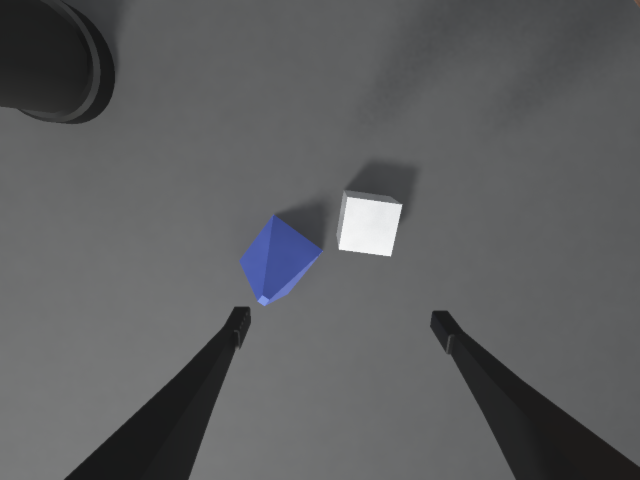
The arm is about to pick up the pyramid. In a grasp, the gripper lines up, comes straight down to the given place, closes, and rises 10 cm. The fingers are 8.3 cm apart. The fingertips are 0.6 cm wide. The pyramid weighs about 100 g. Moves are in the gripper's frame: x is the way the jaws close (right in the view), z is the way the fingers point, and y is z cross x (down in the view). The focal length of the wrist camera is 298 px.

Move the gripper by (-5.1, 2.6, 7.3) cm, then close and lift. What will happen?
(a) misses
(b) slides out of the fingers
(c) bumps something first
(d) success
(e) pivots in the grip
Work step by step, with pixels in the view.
Open fingertips: (205, 291) and (320, 293)
Their height above the table: 7.8 cm
Way in: clear.
The fingers overlap it by 1.2 cm from their tips.
Width at the pads: 1.7 cm
Once gripped, the pads press on it about 20° from head-on.
Weight: about 100 g
Center of mass: (277, 265), 0.0 cm horizontally from the middle of where it's gripped
The pads can hold that.
Answer: d

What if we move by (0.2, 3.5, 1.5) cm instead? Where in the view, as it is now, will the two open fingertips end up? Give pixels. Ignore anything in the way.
(263, 357) and (416, 360)

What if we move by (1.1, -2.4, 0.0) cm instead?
(272, 267) and (462, 271)

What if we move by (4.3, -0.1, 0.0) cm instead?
(344, 315) and (524, 319)

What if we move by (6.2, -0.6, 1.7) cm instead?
(378, 288) and (541, 291)

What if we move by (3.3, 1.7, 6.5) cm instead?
(321, 287) and (442, 290)

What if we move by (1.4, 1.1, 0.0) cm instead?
(282, 336) and (457, 340)

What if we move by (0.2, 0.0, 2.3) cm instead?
(265, 291) and (419, 295)

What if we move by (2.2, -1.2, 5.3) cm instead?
(305, 252) and (439, 255)
